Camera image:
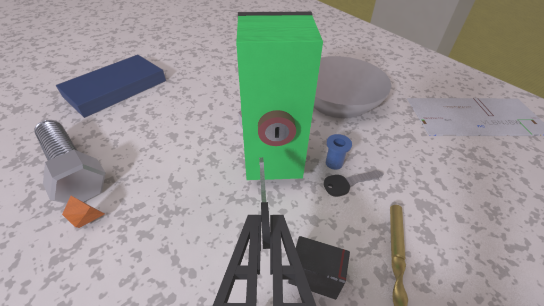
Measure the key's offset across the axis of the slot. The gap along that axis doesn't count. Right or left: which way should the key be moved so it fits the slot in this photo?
right
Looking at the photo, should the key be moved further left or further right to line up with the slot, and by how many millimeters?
Further right, 9.8 mm
